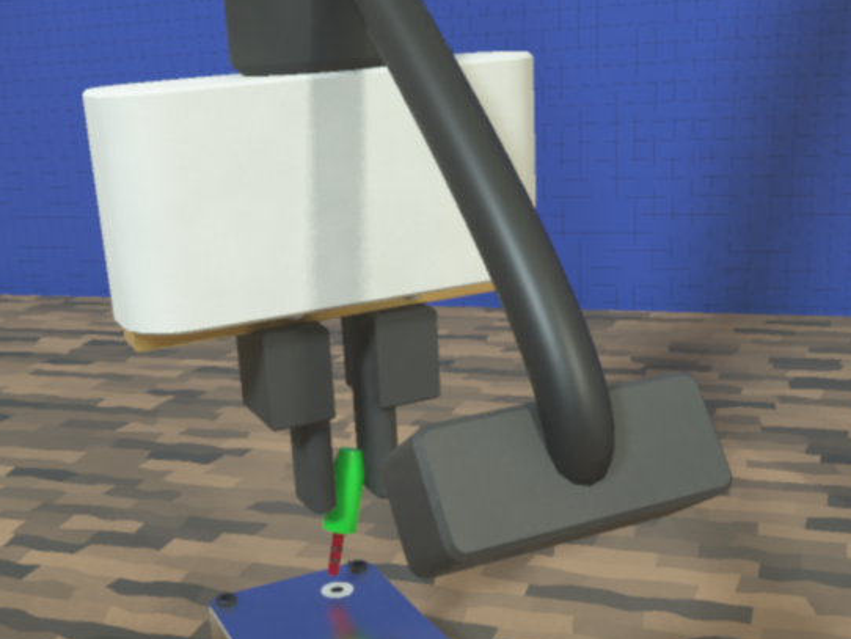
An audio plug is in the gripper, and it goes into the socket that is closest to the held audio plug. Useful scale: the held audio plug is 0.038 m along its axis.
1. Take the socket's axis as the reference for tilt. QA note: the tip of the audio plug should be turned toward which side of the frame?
Right
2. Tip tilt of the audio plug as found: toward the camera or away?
As found, the tip is tilted 12° toward the camera.
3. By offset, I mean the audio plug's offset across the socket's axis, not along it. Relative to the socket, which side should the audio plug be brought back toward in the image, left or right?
Right
